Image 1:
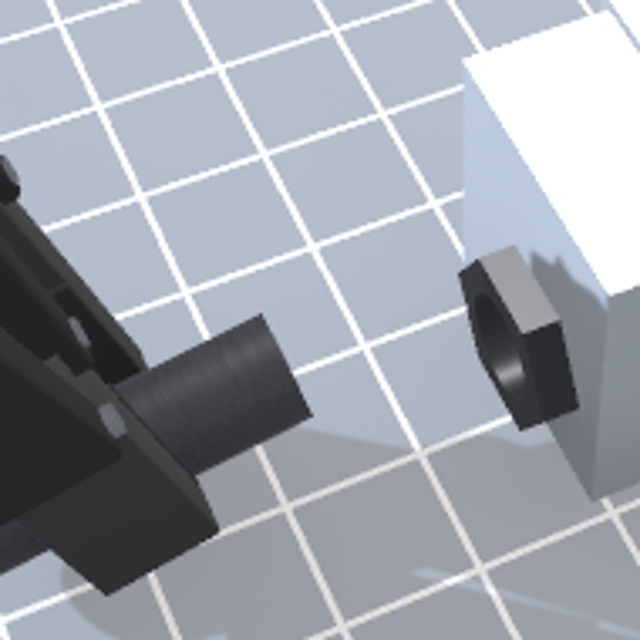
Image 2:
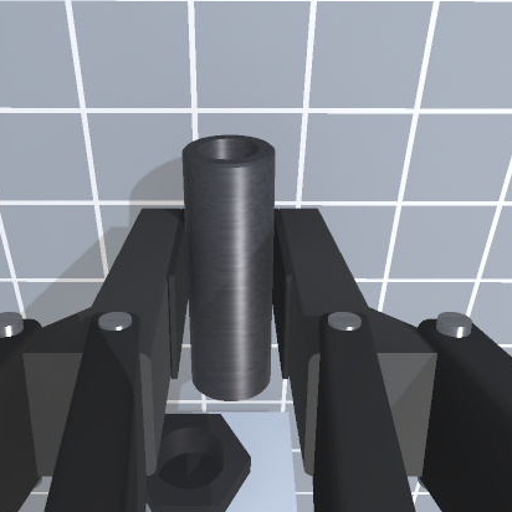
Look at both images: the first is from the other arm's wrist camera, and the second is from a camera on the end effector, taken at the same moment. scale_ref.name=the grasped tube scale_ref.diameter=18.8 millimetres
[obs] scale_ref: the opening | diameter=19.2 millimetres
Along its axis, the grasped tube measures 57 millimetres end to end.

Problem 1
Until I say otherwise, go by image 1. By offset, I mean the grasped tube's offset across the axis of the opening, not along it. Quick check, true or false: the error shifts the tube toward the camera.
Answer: False
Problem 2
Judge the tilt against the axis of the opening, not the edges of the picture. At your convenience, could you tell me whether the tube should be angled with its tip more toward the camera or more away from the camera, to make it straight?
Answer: Away
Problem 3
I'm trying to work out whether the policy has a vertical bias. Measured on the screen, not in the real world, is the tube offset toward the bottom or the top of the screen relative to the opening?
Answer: Top
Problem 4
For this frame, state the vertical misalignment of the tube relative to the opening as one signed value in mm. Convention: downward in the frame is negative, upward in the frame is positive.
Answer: +10 mm
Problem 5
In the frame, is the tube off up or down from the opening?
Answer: up
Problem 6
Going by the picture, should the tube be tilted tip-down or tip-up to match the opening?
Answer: tip-down
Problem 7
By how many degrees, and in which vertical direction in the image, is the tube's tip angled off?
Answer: 5.8° up
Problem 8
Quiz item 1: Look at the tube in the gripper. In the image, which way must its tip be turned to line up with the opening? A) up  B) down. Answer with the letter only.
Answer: B
